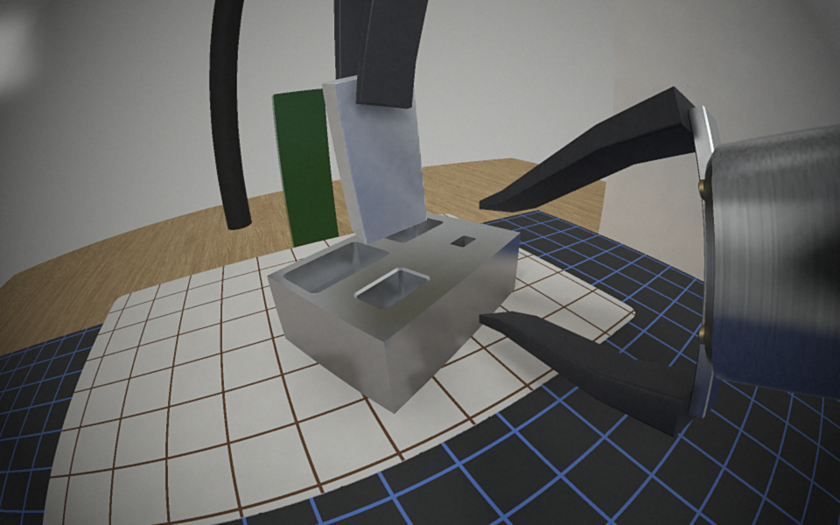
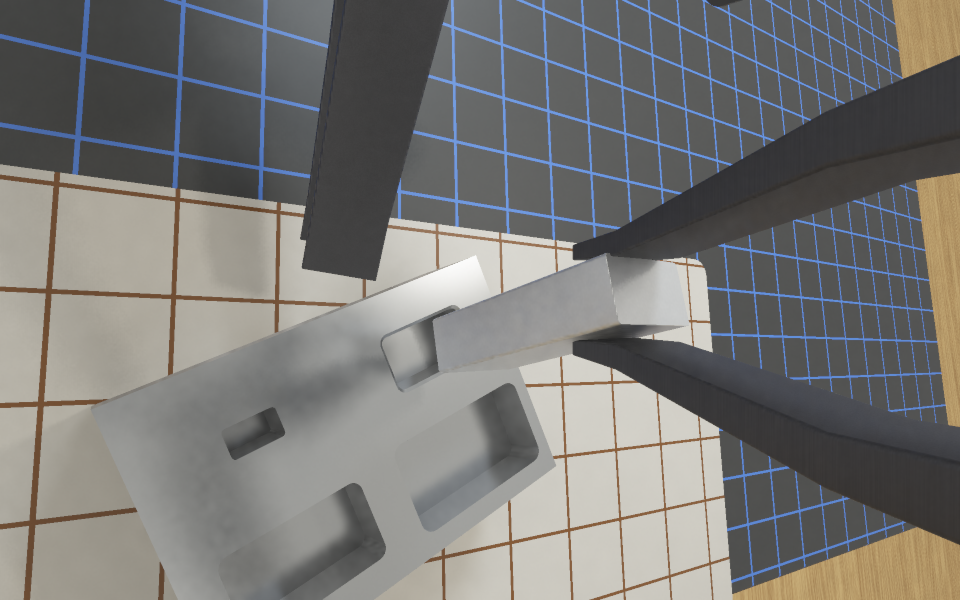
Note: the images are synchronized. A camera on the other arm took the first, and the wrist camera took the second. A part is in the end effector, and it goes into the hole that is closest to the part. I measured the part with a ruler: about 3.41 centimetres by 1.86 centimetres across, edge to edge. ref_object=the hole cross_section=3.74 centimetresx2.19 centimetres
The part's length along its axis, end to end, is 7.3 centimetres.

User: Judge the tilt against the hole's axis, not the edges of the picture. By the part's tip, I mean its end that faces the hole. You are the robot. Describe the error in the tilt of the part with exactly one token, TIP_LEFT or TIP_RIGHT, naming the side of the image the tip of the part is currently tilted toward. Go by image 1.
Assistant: TIP_RIGHT

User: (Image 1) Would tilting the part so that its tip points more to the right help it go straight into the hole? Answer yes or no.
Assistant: no

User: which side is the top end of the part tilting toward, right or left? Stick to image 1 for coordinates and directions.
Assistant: left

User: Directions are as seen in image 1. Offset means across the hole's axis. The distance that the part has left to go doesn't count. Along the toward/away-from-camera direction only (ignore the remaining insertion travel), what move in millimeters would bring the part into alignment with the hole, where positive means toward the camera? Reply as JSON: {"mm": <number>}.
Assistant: {"mm": 1.7}

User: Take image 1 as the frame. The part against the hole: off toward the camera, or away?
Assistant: away

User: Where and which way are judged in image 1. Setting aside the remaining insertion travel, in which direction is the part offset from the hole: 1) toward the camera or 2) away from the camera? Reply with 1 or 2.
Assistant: 2

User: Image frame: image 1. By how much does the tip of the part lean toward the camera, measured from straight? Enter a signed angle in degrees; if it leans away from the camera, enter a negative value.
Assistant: -10°

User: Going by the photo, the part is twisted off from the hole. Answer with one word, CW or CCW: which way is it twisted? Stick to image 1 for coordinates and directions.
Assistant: CW

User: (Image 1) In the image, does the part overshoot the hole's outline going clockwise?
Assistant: Yes.

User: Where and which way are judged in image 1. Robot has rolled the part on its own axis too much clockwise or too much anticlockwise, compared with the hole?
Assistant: clockwise
